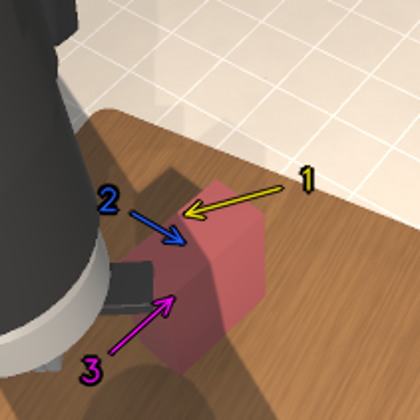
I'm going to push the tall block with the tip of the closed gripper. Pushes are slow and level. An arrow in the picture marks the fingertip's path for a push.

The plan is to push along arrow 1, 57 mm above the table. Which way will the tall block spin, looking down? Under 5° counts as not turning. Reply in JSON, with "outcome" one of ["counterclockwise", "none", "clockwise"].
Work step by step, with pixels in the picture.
The push goes from (280, 188) to (186, 214).
In the picture, it goes mostly left.
The center of mass is at (197, 283). Projected to the push's height, it's at (193, 260).
The push's line passes above the center of mass.
Pushing left, above the center of mass, turns it counterclockwise.
Answer: {"outcome": "counterclockwise"}
